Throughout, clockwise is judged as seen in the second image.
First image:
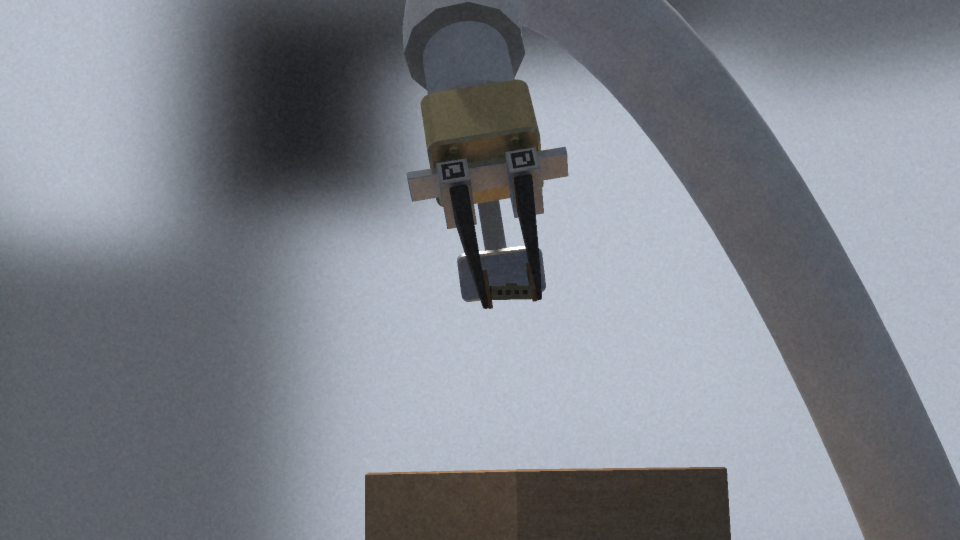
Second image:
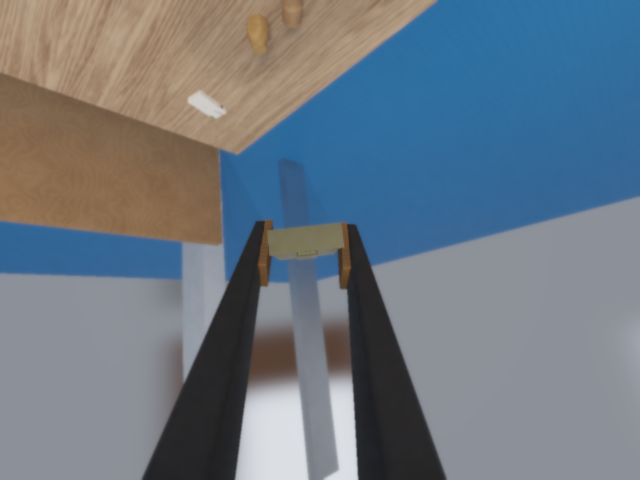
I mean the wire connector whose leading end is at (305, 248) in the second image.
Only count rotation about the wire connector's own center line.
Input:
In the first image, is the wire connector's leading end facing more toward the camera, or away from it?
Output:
toward

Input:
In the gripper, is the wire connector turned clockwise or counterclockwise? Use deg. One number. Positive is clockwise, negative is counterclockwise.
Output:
-8

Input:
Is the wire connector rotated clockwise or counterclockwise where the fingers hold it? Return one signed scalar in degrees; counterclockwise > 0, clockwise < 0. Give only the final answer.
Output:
8
